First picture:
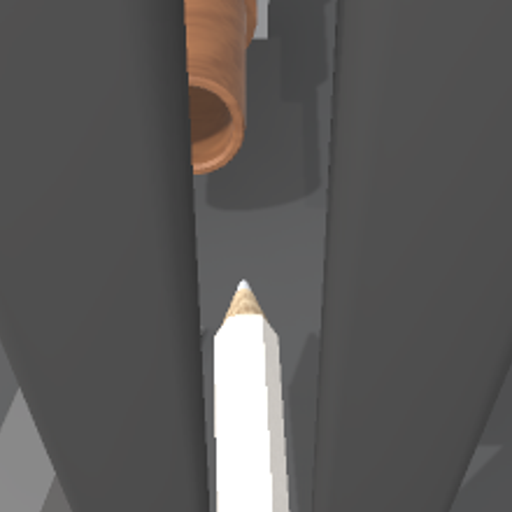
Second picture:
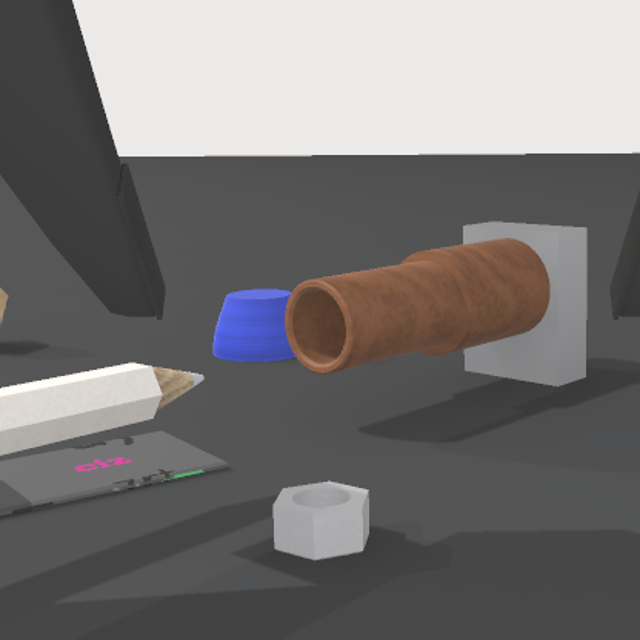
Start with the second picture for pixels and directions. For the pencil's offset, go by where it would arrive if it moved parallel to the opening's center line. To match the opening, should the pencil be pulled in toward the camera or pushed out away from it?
Pushed out

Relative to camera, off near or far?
Near

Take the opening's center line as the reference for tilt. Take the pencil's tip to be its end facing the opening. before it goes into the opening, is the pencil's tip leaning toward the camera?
no

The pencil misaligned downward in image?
Yes

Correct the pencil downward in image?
No

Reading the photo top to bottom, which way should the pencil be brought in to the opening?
Toward the top
